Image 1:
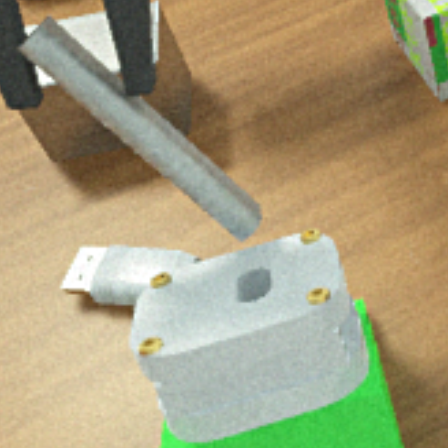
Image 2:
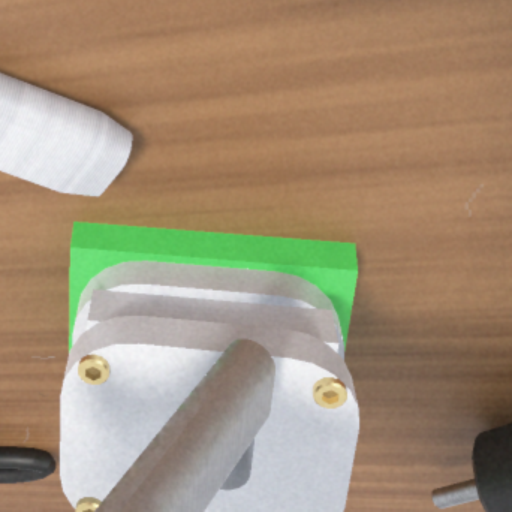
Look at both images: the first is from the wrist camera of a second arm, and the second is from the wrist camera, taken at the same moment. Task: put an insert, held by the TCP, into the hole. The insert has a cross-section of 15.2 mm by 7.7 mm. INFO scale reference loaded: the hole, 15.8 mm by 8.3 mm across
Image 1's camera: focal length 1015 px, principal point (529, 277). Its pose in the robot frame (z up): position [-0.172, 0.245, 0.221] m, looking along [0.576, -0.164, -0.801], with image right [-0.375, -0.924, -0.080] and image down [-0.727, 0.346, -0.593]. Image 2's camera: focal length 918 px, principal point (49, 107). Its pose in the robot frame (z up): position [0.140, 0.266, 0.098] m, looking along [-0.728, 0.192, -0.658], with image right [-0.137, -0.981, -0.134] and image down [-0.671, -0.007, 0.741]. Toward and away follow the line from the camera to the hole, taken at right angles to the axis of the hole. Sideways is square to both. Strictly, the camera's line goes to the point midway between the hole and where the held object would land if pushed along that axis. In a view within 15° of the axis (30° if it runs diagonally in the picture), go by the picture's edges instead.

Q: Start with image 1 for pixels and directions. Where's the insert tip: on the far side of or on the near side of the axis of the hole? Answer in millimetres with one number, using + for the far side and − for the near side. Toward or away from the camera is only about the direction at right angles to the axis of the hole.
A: 20.6
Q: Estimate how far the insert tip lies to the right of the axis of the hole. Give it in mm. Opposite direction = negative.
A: 4.4
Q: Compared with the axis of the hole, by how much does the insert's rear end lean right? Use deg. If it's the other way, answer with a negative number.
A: -27
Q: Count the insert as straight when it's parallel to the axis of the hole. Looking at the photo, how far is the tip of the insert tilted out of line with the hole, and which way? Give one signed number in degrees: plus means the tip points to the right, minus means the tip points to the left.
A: 27°
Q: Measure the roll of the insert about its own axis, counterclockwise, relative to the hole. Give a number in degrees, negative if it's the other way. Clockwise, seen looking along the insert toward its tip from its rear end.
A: 0
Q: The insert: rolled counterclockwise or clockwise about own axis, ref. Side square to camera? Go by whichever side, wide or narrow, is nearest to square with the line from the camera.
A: clockwise
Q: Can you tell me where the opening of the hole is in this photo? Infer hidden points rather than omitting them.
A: (253, 285)
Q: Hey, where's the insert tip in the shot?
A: (250, 223)
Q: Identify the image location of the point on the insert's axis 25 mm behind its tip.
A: (171, 153)
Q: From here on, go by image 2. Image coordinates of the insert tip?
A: (248, 381)
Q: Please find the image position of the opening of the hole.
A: (227, 454)
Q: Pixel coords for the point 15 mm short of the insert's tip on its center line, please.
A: (203, 442)
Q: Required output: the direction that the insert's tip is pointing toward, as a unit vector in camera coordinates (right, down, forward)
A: [0.58, -0.34, 0.74]
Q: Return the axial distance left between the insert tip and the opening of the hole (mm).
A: 6.2 mm
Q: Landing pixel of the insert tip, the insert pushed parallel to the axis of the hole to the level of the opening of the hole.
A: (246, 354)
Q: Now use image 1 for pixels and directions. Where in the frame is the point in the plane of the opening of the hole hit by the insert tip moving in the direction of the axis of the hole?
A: (258, 245)
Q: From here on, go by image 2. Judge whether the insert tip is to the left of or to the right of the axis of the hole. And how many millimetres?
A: right, 4.0 mm
